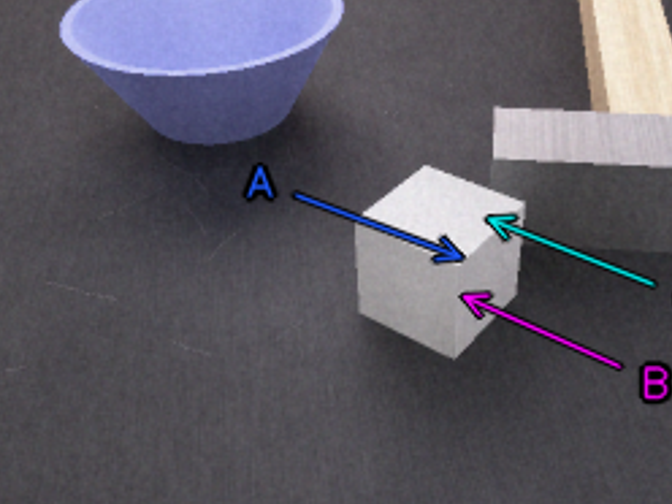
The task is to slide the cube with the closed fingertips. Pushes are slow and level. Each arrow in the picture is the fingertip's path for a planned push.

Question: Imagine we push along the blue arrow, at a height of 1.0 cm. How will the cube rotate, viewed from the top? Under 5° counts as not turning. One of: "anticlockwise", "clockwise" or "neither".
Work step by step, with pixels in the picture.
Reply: The push goes from (295, 195) to (459, 256).
In the picture, it goes mostly right.
The center of mass is at (439, 259). Projected to the push's height, it's at (439, 274).
The push's line passes above the center of mass.
Pushing right, above the center of mass, turns it clockwise.
Answer: clockwise
